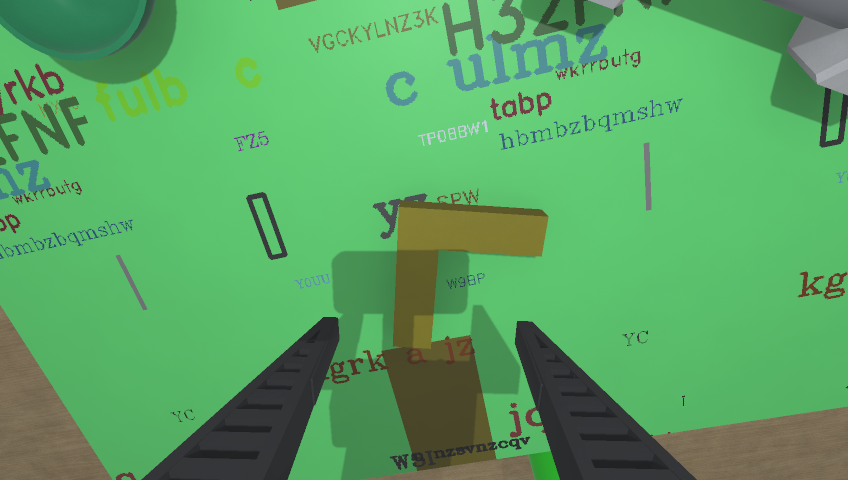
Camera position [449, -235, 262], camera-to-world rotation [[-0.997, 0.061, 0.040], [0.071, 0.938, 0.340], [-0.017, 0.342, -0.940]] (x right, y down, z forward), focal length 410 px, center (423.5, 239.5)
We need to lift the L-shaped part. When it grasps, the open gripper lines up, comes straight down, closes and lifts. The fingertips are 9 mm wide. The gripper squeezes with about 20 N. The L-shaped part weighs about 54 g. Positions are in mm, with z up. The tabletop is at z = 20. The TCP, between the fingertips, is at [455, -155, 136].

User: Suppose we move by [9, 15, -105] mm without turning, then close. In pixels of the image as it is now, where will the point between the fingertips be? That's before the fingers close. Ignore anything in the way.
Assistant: [415, 258]

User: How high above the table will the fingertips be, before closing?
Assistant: 11 mm

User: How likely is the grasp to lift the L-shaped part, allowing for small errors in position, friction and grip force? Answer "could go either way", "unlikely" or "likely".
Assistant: likely

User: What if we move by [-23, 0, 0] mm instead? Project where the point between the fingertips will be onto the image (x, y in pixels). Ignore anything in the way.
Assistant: [491, 327]

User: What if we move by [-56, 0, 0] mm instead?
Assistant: [586, 322]

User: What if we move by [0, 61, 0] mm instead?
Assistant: [437, 459]

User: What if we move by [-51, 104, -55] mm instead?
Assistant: [530, 432]

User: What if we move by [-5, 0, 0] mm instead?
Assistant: [440, 329]

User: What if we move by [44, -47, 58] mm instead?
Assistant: [174, 296]

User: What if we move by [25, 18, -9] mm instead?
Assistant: [367, 359]

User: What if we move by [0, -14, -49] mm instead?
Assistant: [426, 245]
